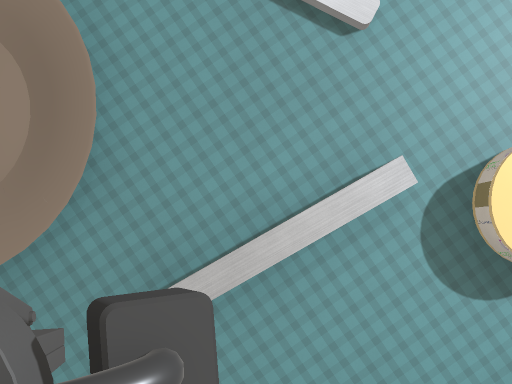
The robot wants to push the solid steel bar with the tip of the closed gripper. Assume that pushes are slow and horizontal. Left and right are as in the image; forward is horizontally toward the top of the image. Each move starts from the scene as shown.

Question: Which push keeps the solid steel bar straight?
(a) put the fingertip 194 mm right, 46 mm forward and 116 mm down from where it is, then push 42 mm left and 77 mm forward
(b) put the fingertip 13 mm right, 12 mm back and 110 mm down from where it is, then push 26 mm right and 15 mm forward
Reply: (b)

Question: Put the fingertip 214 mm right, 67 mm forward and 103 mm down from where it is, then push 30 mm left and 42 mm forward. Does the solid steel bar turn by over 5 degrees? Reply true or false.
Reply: true

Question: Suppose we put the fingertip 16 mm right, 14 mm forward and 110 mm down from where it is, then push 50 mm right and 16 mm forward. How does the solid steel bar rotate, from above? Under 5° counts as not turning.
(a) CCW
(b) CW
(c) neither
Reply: c

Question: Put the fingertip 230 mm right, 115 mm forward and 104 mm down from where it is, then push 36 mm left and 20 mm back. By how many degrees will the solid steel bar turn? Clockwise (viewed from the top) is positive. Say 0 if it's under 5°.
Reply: 0

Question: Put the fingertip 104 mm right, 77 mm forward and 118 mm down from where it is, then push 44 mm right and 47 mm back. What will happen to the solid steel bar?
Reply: It slides, and turns clockwise by about 25° (seen from above).

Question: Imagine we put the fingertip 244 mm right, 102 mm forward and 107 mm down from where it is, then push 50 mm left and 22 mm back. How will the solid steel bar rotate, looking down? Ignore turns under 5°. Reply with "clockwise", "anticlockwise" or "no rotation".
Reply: no rotation

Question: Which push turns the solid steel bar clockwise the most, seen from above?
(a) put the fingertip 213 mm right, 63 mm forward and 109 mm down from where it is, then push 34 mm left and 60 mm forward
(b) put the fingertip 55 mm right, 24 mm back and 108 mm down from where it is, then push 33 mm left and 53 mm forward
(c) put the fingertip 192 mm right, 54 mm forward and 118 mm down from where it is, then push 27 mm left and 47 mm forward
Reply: (b)
